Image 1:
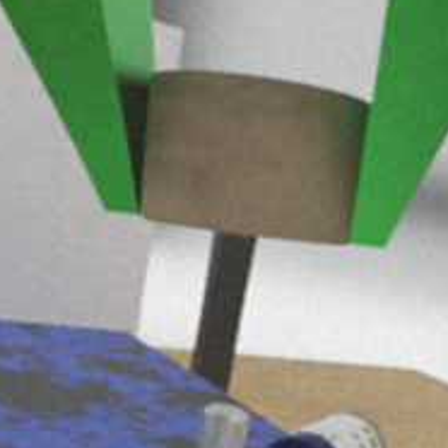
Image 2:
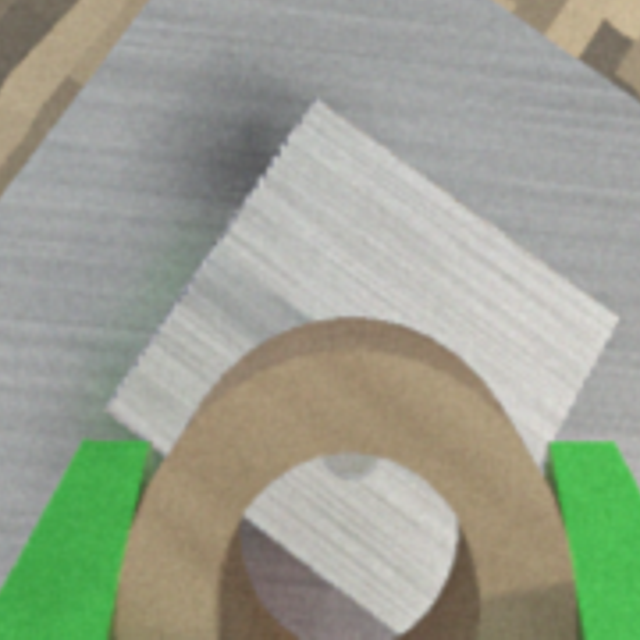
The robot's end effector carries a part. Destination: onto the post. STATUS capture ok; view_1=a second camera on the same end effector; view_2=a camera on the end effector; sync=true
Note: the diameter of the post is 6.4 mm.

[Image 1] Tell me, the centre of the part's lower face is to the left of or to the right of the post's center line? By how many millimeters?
2.1 mm left
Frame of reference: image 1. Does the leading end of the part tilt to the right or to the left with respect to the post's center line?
Right
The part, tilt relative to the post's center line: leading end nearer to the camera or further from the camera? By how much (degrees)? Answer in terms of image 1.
0.7° nearer
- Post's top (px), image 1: (227, 409)
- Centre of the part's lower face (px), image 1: (245, 231)
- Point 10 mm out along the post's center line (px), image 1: (241, 339)
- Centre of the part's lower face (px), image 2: (349, 521)
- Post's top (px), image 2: (353, 442)
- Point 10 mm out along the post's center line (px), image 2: (362, 470)
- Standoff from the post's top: 23.6 mm
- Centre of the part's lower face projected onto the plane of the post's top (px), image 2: (330, 443)
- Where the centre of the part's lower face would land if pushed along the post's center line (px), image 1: (213, 406)
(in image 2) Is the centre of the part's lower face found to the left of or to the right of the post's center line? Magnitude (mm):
2.1 mm left
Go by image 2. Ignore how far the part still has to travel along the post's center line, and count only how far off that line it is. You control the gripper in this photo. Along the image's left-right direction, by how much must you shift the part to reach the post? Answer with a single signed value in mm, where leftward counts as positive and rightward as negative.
-2.1 mm
